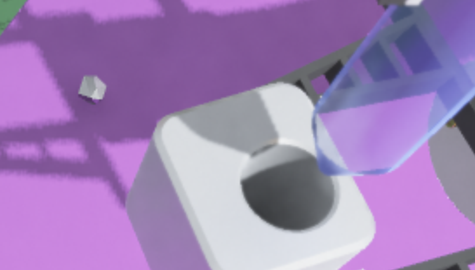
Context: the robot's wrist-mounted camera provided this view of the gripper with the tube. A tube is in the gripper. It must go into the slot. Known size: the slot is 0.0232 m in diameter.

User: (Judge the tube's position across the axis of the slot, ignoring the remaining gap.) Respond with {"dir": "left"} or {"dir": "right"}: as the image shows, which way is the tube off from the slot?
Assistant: {"dir": "right"}

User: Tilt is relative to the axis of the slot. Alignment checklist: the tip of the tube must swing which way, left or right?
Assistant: right

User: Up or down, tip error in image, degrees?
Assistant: Down 1.7°

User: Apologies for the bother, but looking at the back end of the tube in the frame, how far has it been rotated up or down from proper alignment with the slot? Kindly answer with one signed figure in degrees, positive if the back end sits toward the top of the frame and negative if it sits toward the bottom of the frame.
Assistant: +1.7°
